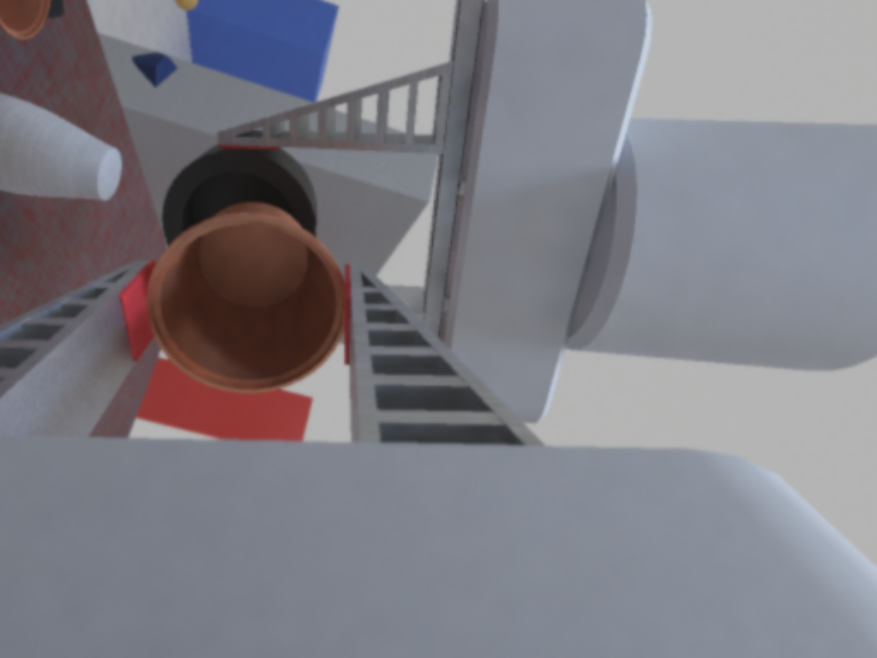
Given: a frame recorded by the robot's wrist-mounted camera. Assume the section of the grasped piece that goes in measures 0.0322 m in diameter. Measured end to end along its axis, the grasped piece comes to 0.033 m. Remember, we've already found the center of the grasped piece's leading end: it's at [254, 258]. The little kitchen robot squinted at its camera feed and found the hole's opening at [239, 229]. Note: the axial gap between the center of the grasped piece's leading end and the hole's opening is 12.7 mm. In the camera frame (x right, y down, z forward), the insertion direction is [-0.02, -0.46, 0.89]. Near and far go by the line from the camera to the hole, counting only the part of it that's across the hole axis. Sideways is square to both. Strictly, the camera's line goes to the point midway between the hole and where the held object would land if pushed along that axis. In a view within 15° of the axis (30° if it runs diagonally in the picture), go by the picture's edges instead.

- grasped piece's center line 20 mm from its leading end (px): [252, 287]
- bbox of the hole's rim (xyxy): [182, 172, 296, 280]
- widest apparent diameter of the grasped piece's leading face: 115 px
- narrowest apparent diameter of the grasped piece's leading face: 105 px
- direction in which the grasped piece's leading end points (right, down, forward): [-0.12, -0.45, 0.88]
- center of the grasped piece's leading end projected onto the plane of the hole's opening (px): [259, 243]

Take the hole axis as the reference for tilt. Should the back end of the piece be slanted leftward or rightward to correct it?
It should be slanted leftward.

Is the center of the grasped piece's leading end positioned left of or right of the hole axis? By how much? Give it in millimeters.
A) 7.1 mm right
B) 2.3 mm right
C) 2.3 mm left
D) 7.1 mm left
A

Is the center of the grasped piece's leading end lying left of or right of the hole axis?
right

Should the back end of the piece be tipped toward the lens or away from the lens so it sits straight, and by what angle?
Away from the lens, 2°

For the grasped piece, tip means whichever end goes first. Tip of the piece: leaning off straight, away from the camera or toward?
Away

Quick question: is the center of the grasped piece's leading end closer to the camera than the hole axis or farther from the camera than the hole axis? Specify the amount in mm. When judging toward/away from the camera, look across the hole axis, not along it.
1.4 mm farther

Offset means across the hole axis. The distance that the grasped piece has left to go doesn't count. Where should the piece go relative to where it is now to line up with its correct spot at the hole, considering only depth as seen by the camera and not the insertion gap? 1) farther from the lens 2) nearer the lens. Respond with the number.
2
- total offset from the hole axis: 7.2 mm
